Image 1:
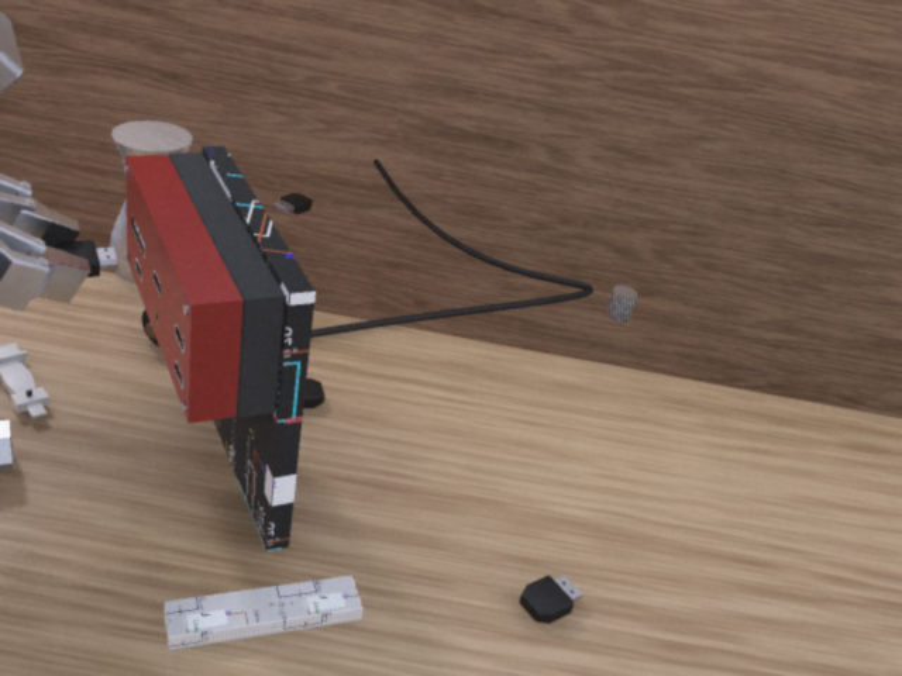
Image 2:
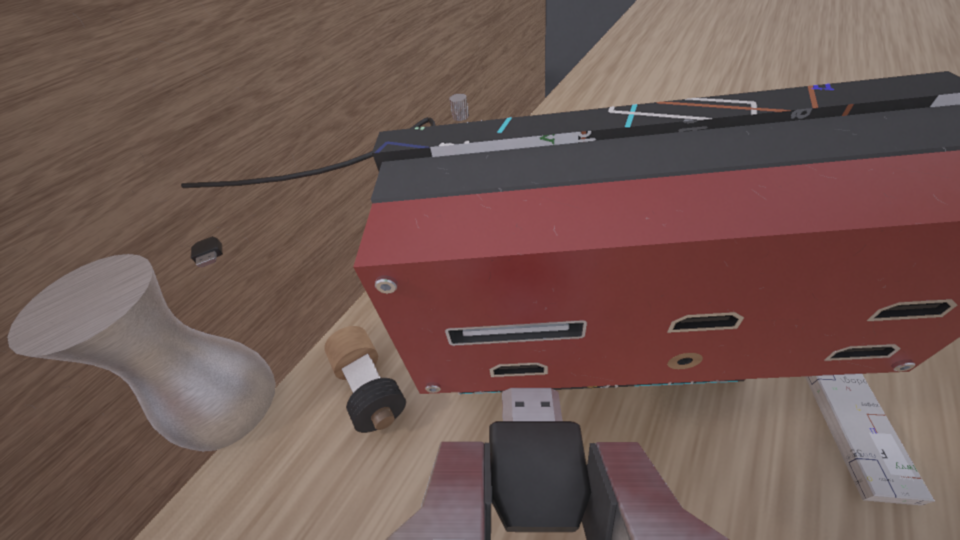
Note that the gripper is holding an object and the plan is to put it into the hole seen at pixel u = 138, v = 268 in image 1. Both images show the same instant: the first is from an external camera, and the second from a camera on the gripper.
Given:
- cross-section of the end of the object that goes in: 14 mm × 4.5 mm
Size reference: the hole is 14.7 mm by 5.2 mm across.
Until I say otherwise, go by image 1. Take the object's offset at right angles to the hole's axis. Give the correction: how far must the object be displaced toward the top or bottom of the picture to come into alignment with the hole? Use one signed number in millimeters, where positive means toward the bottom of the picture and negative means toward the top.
+6.8 mm

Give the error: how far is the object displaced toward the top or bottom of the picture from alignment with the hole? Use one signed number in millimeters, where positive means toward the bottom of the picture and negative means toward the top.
-6.8 mm

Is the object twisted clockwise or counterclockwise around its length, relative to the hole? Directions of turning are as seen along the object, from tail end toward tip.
clockwise

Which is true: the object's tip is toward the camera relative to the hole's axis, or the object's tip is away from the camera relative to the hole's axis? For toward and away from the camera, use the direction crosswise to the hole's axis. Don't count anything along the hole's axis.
toward
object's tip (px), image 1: (116,256)
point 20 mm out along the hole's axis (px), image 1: (97,271)
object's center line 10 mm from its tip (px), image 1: (94,258)
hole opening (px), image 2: (518,369)
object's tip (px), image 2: (530,391)
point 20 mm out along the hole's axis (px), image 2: (523,441)
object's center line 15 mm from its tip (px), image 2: (535,454)
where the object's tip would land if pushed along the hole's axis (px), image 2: (526,352)
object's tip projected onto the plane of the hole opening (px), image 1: (139,255)

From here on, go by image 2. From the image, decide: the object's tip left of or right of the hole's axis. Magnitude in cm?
right, 0.27 cm

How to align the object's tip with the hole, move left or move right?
left
